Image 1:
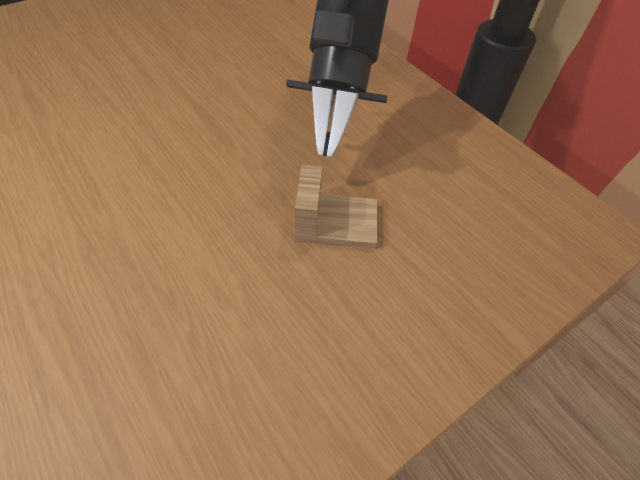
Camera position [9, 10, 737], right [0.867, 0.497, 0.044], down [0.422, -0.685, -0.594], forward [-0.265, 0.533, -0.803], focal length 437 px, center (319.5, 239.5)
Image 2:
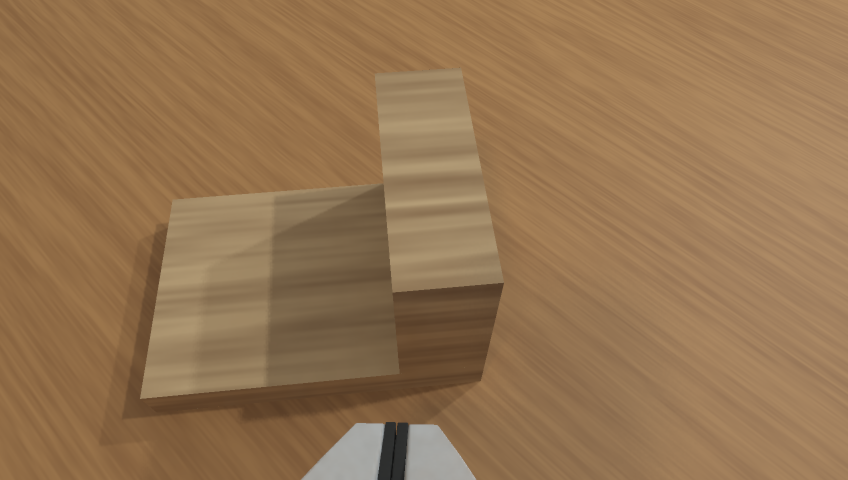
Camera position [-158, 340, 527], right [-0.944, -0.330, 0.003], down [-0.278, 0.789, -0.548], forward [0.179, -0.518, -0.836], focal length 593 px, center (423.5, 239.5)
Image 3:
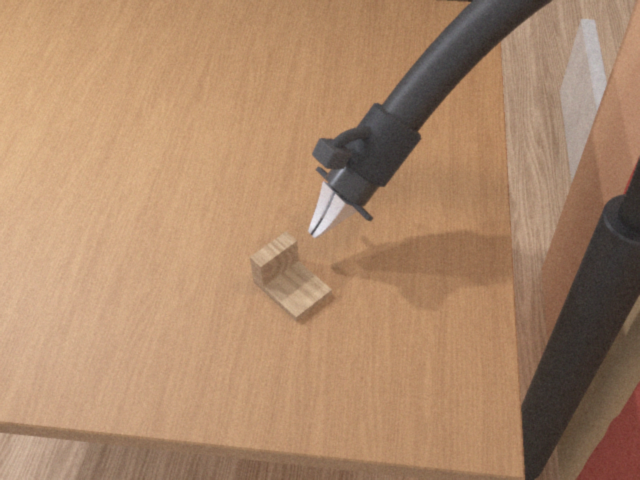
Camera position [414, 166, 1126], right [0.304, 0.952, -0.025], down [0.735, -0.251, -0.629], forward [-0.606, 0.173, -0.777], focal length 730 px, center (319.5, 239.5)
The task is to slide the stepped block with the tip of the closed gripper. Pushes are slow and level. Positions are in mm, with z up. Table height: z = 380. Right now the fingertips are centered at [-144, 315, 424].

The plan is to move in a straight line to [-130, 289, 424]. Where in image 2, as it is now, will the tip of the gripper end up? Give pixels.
[374, 285]

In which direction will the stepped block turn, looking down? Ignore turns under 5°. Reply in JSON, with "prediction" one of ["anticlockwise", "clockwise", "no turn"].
{"prediction": "no turn"}
